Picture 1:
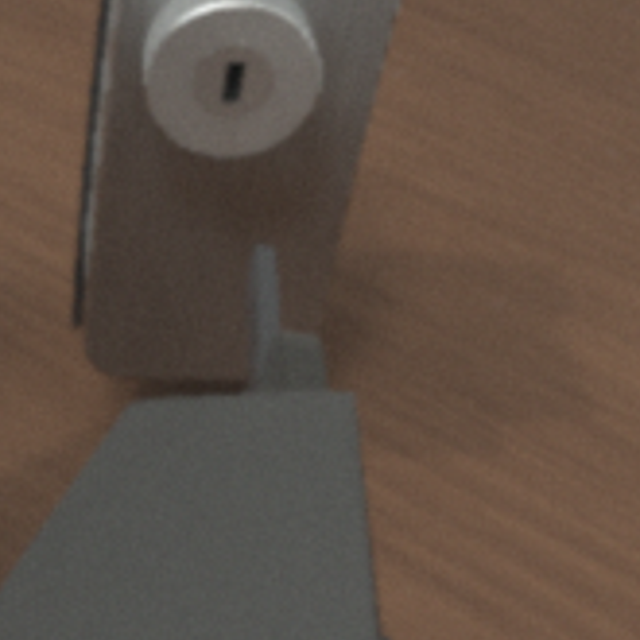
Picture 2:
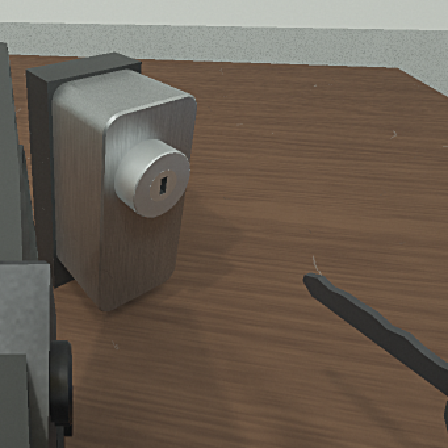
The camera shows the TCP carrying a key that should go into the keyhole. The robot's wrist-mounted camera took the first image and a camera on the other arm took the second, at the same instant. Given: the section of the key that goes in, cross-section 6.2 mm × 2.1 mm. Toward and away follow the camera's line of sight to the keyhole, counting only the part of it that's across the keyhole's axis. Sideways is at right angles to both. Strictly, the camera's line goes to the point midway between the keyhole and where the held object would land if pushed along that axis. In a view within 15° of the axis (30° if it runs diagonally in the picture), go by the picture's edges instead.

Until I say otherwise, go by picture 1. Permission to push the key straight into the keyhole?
No. Tilt the key's rear end 4° to the right and 4° further from the camera, pivoting on its leading end. Twist it 3° anticlockwise, as seen from its rear end. Move the key 3.0 mm further from the camera. Then slide it straight in.
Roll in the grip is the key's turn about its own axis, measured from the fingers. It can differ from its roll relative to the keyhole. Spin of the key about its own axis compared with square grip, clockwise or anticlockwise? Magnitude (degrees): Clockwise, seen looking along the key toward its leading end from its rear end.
Clockwise, 21°
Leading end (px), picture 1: (261, 252)
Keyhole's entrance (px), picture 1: (233, 82)
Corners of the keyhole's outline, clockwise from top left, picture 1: (227, 61), (246, 62), (238, 103), (220, 102)
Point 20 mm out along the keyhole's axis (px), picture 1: (243, 146)
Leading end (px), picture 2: (306, 276)
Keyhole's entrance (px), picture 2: (163, 185)
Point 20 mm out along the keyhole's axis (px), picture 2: (209, 217)
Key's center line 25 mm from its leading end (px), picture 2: (426, 361)
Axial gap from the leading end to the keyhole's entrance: 50.4 mm
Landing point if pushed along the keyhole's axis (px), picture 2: (162, 179)
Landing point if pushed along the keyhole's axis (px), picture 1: (230, 64)
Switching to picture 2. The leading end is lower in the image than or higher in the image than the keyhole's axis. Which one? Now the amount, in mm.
Higher, 1.6 mm
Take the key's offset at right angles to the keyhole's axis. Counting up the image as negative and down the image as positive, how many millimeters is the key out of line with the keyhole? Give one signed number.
-1.6 mm
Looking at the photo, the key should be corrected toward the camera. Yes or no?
No
